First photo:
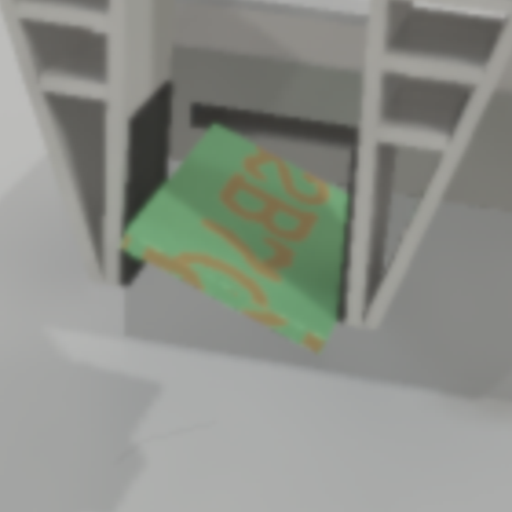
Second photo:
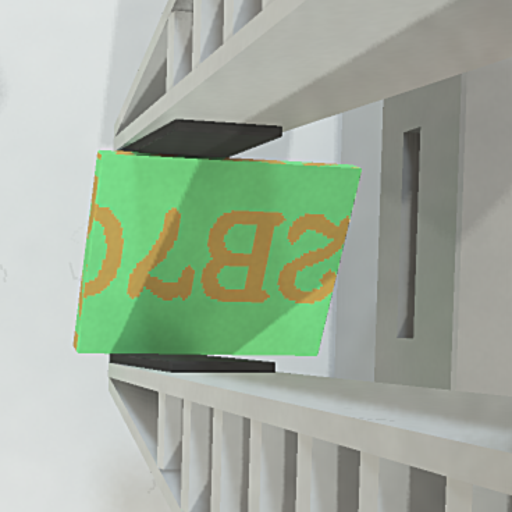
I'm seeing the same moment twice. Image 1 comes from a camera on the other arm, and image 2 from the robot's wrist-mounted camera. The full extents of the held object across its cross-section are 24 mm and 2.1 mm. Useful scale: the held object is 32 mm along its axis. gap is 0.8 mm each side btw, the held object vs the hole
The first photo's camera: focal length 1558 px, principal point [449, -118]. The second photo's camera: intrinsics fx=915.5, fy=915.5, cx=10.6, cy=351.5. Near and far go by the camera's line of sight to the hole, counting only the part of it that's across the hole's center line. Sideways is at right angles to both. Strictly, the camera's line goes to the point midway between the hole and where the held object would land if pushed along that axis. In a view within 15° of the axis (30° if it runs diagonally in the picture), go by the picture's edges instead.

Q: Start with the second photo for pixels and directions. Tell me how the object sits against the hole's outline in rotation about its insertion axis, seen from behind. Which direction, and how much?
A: Clockwise, 21 degrees
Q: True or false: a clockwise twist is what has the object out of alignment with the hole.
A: True
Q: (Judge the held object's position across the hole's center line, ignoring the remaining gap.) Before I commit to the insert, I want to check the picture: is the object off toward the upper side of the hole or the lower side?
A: It's off toward the lower side in the picture.
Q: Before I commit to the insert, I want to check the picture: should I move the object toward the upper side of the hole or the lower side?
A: Move it toward the upper side in the picture.
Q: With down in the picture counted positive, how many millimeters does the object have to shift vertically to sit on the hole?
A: -3.8 mm
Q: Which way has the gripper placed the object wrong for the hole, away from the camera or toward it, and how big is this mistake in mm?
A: Away from the camera, 1.5 mm.
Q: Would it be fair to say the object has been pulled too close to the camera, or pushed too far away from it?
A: pushed
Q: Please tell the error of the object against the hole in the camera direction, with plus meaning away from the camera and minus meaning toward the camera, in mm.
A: +1.5 mm
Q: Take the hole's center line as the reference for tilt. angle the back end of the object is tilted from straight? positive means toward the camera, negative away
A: +4°
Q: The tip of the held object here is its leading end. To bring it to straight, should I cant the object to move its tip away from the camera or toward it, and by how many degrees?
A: Tip toward the camera, 4°
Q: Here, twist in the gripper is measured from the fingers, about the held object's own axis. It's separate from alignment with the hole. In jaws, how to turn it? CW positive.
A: -21°
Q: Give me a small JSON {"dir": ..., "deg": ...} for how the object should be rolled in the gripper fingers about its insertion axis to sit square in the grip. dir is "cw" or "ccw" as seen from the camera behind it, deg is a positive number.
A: {"dir": "ccw", "deg": 21}
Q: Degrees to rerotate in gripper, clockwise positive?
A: -21°
